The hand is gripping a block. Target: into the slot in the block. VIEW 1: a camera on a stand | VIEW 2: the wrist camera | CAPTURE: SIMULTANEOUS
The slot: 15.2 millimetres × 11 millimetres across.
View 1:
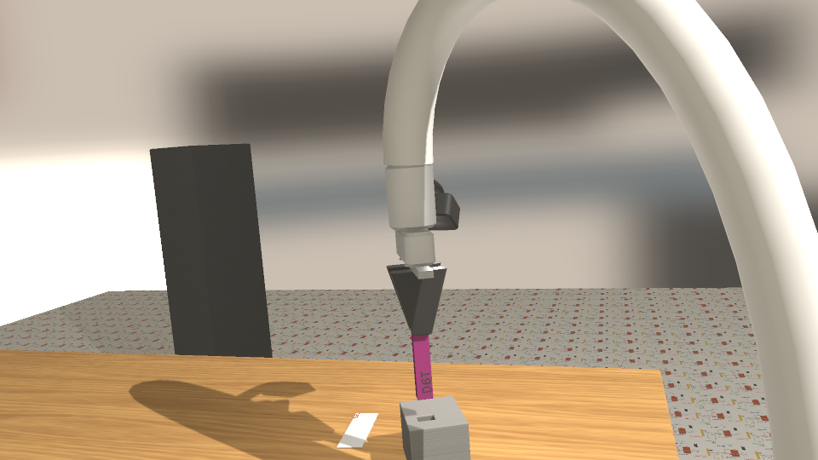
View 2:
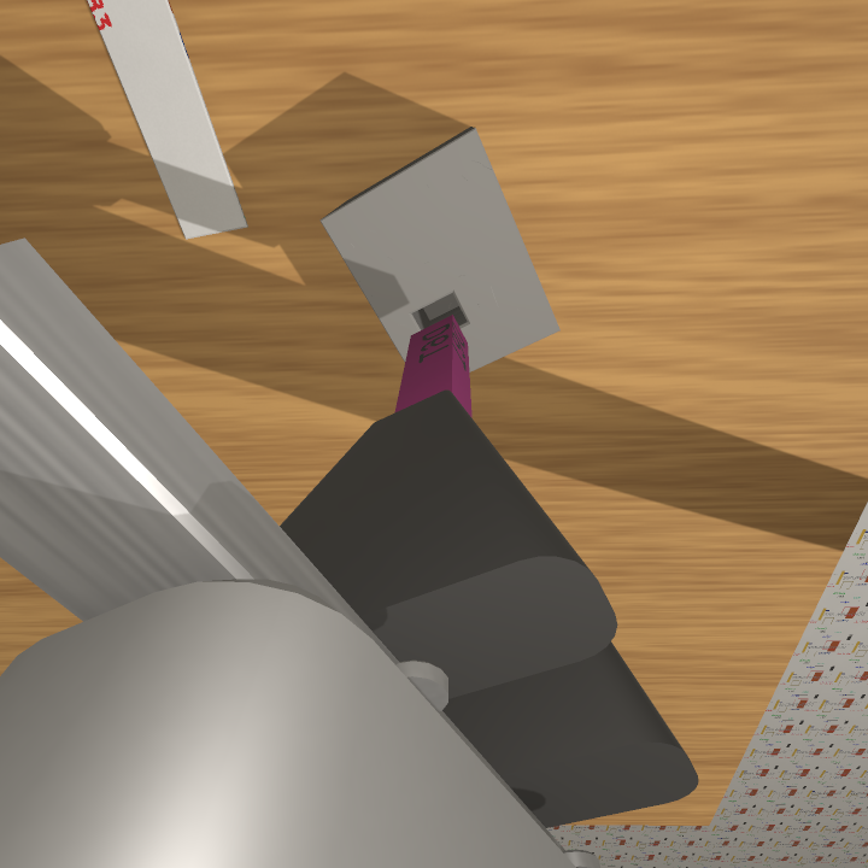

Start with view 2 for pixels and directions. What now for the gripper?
It's lined up and straight, so slide it straight in.
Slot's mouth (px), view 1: (425, 417)
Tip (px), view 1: (424, 397)
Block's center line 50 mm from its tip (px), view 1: (420, 343)
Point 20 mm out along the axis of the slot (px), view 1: (424, 396)
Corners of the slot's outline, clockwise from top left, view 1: (416, 416), (432, 414), (435, 419), (418, 421)
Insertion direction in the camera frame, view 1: [0.07, 0.99, 0.13]
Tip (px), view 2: (439, 339)
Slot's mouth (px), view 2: (439, 318)
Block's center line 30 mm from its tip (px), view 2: (436, 382)
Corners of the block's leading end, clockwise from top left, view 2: (410, 335), (452, 314), (467, 342), (426, 362)
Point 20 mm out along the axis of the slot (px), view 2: (437, 340)
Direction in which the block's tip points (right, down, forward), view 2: [0.02, -0.52, 0.85]
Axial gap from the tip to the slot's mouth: 19 mm
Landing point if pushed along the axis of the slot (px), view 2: (440, 318)
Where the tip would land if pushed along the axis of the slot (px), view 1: (426, 417)
